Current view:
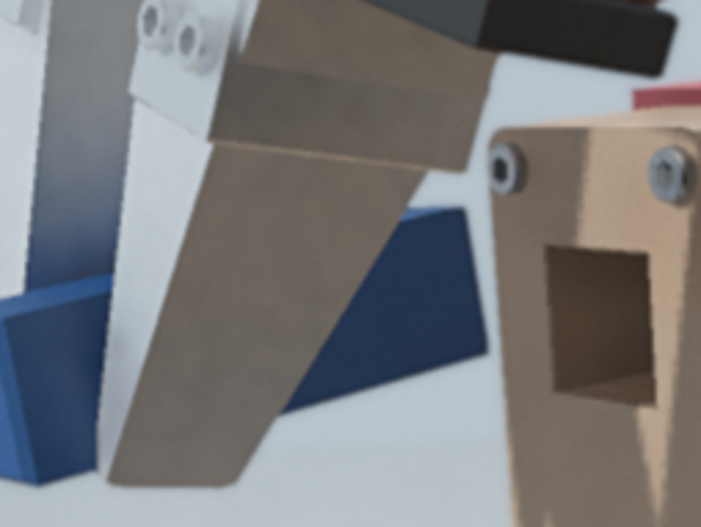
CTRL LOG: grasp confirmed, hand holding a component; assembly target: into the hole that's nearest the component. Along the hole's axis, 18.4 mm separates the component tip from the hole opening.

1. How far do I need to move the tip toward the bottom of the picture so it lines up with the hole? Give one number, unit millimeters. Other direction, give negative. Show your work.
Tip at [440, 278], hole at [599, 326]
Gap along the axis ≈ 18.4 mm
Pushed straight in, it lands at [553, 258]
Its miss has a component of 75.1 px toward the top of the picture
Scale that way ≈ 7.76 px/mm
Offset = 75.1 / 7.76 = 9.7 mm
Answer: 9.7
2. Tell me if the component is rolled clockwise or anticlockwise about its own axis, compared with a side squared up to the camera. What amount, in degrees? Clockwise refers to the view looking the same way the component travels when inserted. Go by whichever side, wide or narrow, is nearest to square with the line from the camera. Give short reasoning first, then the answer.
Across its tip, its midline runs from [429, 213] to [450, 341]
Square to the camera, that would run from [423, 214] to [456, 341]
So it's rolled about 9° clockwise
Answer: clockwise, 9 deg
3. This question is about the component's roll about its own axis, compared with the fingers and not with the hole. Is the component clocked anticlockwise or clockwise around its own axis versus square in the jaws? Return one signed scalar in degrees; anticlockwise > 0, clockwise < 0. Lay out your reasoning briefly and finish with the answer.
Across its tip, its midline runs from [429, 213] to [450, 341]
Square in the fingers, that would run from [441, 216] to [438, 337]
So it's rolled about 18° anticlockwise
Answer: 18
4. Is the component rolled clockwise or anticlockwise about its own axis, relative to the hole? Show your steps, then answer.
Across its tip, its midline runs from [429, 213] to [450, 341]
Matched to the hole, that would run from [431, 213] to [448, 341]
So it's rolled about 3° anticlockwise
Answer: anticlockwise
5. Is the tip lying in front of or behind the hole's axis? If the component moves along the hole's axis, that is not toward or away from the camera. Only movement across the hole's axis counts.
behind
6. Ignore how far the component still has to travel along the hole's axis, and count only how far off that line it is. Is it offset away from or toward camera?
Away
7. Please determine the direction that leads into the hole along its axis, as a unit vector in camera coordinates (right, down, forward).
[0.83, -0.17, 0.54]
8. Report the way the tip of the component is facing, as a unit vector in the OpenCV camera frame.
[0.82, -0.24, 0.52]
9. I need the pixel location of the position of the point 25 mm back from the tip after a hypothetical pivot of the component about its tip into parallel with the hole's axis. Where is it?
[270, 307]
